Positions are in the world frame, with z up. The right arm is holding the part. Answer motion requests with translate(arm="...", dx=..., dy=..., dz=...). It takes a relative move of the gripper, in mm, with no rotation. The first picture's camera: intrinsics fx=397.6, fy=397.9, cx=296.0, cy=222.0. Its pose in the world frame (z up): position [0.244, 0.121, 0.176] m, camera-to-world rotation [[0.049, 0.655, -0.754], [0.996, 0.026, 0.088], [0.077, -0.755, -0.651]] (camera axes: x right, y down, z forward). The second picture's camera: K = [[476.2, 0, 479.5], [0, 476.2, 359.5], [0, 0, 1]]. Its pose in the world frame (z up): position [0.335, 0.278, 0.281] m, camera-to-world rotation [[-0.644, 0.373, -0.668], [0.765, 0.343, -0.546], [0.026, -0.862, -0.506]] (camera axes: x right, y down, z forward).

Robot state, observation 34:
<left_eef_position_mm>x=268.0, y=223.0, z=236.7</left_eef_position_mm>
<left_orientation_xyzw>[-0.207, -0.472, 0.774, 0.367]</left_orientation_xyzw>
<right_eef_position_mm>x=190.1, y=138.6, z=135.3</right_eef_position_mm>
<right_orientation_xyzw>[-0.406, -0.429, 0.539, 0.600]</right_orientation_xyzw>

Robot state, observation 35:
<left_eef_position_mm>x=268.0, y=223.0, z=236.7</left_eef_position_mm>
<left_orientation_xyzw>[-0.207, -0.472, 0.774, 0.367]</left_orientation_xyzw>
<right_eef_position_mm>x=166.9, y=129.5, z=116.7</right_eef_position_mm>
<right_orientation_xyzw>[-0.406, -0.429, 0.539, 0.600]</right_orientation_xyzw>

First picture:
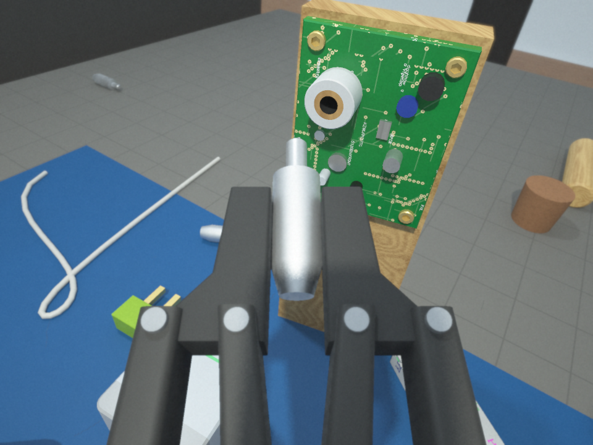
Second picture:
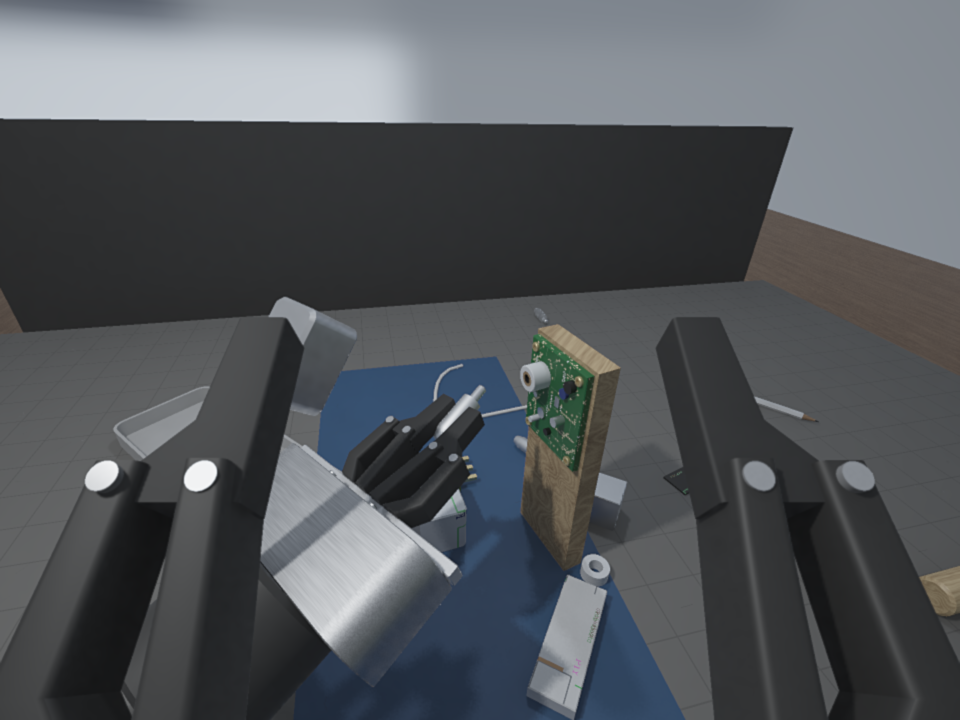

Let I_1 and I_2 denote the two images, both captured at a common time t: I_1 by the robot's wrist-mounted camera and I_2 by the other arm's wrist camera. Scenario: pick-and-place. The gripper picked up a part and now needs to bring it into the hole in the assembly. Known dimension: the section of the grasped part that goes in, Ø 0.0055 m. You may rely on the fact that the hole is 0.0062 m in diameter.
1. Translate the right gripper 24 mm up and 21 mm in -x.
translate(arm="right", dx=-21.0, dy=0.0, dz=24.0)
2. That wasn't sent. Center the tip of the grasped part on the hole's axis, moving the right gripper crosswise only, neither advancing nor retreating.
translate(arm="right", dx=0.0, dy=0.1, dz=-2.0)
